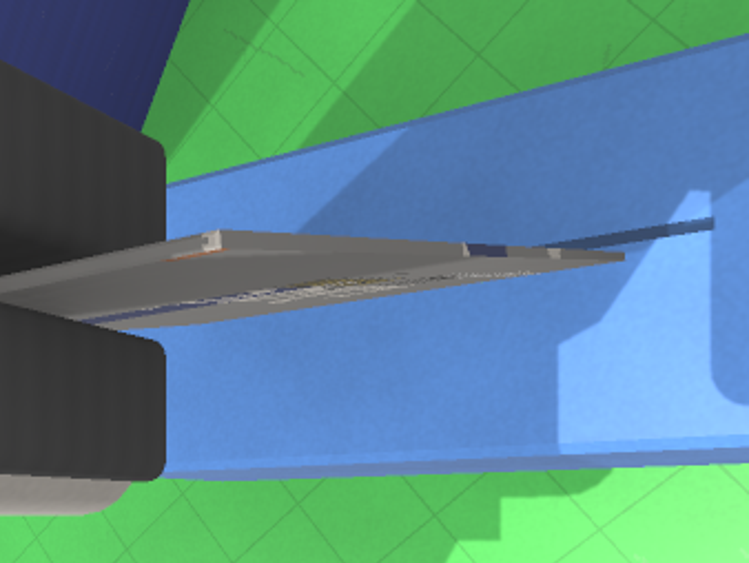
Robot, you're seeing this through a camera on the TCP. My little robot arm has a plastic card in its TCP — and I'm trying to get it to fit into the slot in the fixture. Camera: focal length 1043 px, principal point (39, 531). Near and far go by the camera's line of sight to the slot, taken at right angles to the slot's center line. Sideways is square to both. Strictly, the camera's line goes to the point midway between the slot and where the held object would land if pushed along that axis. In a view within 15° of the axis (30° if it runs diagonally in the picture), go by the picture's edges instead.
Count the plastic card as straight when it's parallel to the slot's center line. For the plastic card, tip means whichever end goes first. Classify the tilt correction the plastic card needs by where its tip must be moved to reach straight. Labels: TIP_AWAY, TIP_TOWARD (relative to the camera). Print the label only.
TIP_TOWARD
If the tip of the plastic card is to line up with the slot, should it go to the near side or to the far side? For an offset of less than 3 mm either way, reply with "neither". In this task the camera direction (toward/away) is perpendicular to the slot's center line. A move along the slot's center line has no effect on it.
Near side
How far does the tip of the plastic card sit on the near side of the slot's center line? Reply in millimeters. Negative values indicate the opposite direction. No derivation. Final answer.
-5.4
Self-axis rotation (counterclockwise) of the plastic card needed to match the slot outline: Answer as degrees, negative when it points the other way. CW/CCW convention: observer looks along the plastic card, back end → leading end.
0.0
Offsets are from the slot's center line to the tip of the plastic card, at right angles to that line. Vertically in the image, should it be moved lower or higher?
Higher
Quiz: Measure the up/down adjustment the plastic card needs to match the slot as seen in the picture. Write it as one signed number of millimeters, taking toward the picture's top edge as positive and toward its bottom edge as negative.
+6.1 mm
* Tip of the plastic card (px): (383, 293)
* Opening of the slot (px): (450, 265)
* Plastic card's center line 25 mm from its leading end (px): (291, 297)
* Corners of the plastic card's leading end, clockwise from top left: (207, 316), (611, 254), (611, 262), (207, 323)
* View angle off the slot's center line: 23.2 deg
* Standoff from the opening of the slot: 1.1 mm
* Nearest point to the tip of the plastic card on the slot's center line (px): (446, 264)
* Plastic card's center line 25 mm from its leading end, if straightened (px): (289, 254)
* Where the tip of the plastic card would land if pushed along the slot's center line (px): (387, 294)
